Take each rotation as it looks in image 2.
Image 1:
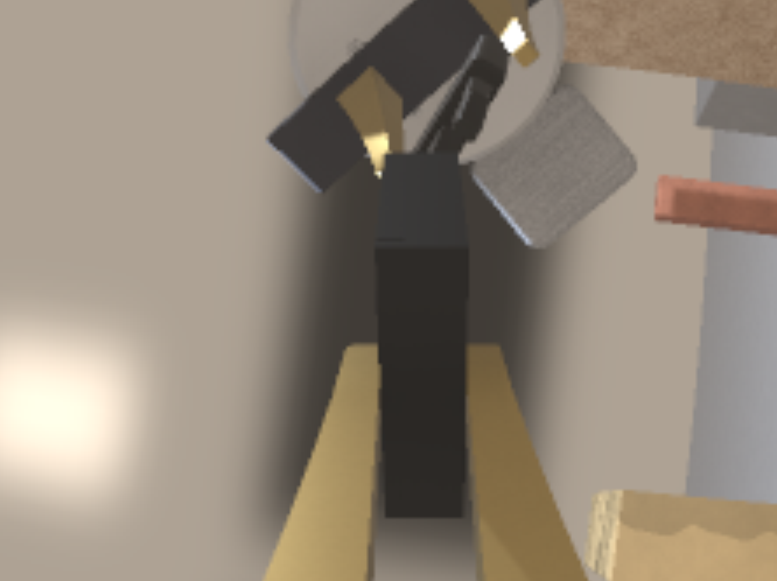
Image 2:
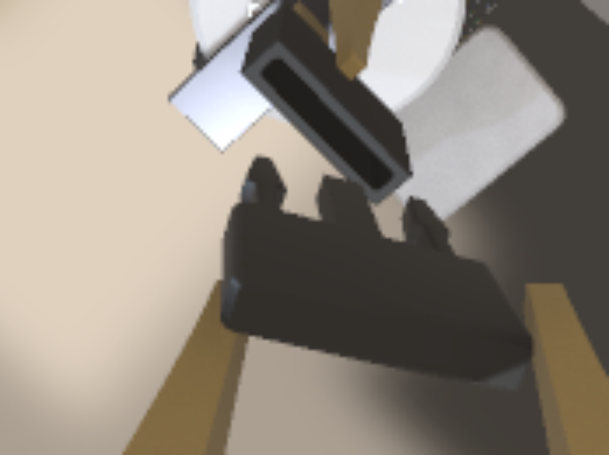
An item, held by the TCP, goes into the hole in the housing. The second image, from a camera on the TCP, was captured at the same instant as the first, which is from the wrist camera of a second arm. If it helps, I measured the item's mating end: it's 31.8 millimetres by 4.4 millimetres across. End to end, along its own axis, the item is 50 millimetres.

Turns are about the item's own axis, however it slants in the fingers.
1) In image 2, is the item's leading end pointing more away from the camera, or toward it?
away
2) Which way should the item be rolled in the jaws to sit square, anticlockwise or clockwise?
anticlockwise
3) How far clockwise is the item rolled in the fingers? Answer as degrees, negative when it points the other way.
17.8
